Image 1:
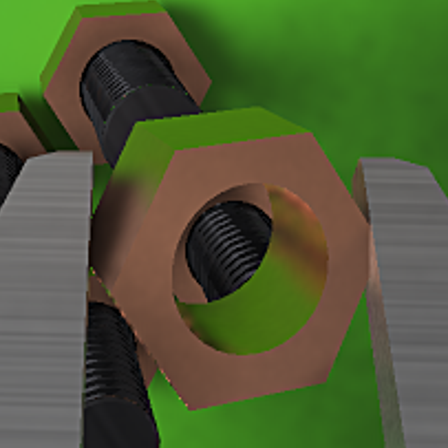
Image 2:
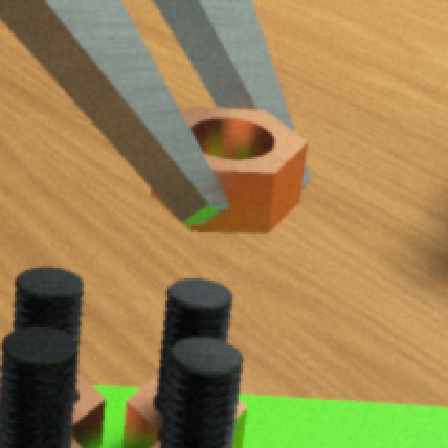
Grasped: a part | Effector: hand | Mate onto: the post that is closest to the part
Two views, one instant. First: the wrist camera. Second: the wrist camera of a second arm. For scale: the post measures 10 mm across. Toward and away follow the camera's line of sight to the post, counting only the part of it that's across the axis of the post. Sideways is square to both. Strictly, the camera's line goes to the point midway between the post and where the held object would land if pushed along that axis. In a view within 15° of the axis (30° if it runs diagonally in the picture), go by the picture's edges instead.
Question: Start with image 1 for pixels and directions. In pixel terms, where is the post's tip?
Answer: (155, 138)
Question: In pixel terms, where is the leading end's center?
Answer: (203, 226)
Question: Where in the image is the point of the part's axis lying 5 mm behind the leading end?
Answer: (230, 250)
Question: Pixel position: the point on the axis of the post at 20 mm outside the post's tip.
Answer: (199, 218)
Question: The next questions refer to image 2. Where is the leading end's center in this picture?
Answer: (225, 199)
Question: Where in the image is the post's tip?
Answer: (207, 353)
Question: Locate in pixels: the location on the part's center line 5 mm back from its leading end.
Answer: (228, 164)
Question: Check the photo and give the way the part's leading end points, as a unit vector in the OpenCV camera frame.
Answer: [-0.10, 0.81, 0.57]
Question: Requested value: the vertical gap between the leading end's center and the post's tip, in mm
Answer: 21.5
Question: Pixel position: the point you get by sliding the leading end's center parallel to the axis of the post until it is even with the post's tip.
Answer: (207, 353)
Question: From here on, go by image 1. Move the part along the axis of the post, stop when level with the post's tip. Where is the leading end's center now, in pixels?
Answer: (155, 138)
